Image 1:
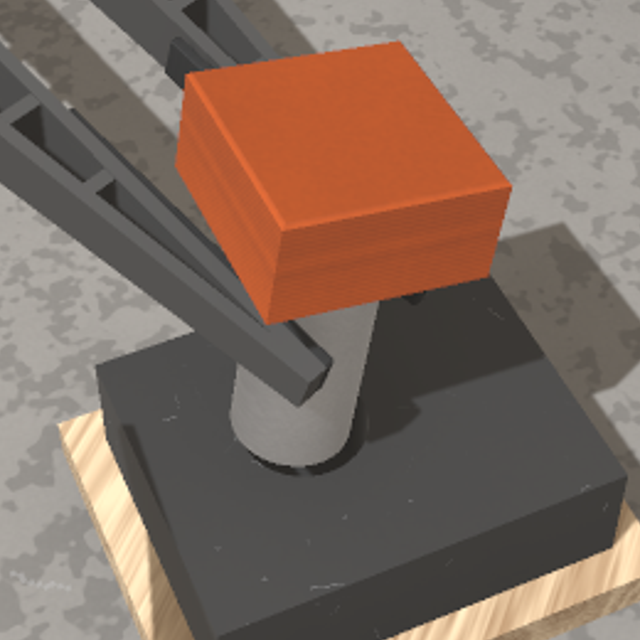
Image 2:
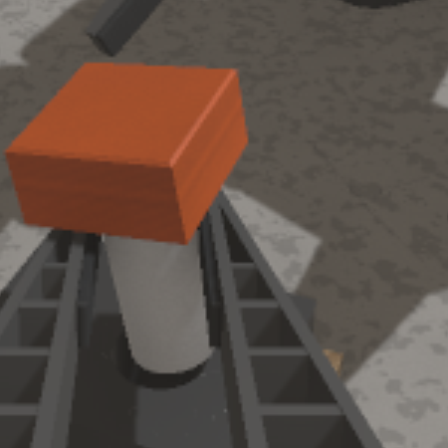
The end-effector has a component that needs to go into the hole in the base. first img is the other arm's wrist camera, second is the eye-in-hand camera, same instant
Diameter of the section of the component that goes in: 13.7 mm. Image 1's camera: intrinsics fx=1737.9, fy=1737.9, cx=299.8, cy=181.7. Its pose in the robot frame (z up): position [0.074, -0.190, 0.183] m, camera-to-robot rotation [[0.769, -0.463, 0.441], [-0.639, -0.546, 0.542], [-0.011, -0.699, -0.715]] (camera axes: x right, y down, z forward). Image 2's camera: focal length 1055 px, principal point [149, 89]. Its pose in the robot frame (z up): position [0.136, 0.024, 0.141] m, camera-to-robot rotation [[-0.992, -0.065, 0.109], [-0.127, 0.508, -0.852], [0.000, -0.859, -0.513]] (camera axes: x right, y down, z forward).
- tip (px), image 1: [290, 419]
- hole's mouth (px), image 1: [303, 422]
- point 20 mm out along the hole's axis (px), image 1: [301, 309]
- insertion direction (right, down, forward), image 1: [0.01, 0.70, 0.72]
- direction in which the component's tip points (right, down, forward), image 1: [-0.13, 0.76, 0.63]
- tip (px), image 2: [173, 341]
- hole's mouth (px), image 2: [160, 353]
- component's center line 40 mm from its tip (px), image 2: [127, 123]
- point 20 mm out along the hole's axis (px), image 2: [160, 254]
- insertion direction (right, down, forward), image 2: [0.00, 0.86, 0.51]
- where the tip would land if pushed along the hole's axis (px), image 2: [173, 353]
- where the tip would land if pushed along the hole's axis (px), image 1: [290, 433]
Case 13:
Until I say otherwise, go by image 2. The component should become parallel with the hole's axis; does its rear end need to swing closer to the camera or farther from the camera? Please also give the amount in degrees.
closer, 1.8°
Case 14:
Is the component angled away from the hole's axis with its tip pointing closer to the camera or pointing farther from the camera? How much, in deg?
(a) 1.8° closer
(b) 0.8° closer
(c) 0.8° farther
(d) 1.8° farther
a
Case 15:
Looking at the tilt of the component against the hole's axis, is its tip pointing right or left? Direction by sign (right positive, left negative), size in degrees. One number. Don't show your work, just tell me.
10.0
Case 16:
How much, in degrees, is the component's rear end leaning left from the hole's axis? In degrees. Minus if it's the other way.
10.0
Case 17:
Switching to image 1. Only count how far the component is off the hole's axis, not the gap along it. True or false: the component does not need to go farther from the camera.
False
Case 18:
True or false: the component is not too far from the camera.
True
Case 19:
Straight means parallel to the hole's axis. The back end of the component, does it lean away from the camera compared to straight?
Yes
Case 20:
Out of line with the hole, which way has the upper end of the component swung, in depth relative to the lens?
Away from the lens
